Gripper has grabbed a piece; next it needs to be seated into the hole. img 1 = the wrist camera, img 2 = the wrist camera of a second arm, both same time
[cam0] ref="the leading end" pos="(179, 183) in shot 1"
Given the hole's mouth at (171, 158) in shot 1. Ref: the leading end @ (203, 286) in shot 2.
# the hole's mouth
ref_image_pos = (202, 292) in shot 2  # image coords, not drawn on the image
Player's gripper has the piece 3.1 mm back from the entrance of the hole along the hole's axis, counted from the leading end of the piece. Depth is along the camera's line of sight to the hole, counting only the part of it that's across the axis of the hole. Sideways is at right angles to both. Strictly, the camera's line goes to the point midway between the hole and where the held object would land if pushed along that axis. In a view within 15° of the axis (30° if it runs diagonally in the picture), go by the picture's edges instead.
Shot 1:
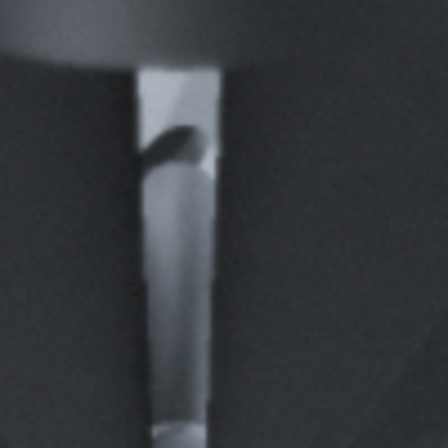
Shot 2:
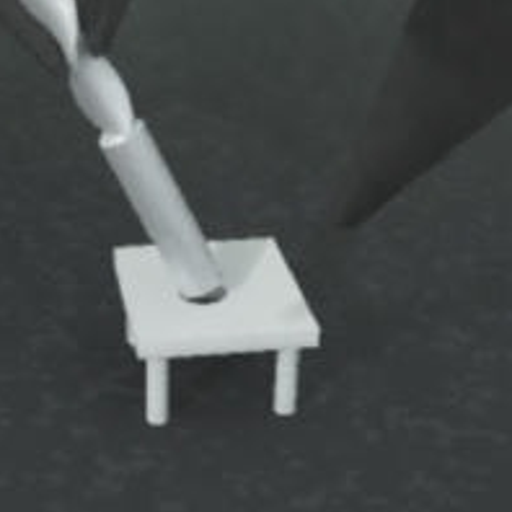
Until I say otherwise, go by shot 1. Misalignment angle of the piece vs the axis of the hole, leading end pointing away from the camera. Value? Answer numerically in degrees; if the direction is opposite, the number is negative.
11

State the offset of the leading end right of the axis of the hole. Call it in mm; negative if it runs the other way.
-1.0

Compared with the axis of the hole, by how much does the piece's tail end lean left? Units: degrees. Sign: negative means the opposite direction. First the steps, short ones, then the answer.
Leading end at (179, 183)
30 mm back along its center line: (179, 348)
If it were straight, that would be at (269, 333)
The difference has a component of 83.7 px left
At about 6.96 px/mm, that's 83.7 / 6.96 = 12.0 mm
Its tail end leans asin(12.0 / 30) = 24° that way, so its leading end points right
Answer: 24
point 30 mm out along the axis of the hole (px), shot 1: (261, 307)
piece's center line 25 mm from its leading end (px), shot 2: (159, 204)
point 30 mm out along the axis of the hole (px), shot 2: (205, 182)
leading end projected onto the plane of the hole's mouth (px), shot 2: (203, 296)
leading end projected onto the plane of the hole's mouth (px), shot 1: (170, 169)
